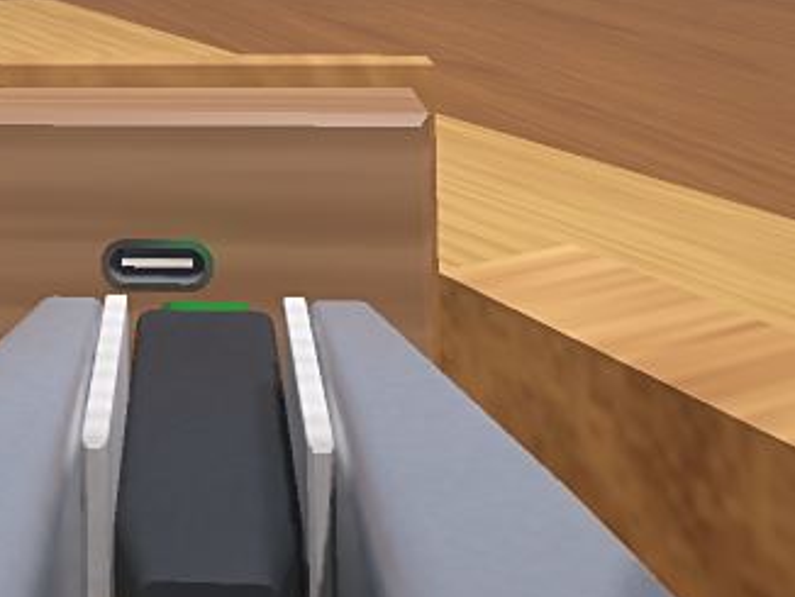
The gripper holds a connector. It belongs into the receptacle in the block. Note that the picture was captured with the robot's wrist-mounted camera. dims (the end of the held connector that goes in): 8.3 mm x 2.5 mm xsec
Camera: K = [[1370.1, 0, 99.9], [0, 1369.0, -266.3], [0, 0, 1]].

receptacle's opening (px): [157, 265]
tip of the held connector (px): [205, 314]
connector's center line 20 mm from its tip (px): [206, 418]
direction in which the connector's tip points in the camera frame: [0.07, 0.03, 1.00]
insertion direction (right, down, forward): [0.07, 0.03, 1.00]
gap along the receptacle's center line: 6.2 mm
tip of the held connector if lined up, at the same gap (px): [155, 289]
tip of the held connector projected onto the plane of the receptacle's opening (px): [204, 289]

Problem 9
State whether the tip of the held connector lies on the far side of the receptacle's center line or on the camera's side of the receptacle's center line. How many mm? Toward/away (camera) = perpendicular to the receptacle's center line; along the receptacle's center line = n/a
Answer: far side, 2.0 mm

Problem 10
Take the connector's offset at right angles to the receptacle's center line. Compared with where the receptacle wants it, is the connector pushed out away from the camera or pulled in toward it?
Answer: Pushed out

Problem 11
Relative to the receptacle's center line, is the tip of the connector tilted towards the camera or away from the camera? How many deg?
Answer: 0°

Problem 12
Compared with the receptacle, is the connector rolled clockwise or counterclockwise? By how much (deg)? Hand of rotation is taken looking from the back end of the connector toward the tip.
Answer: 0°
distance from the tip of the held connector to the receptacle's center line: 4.9 mm
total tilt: 0°
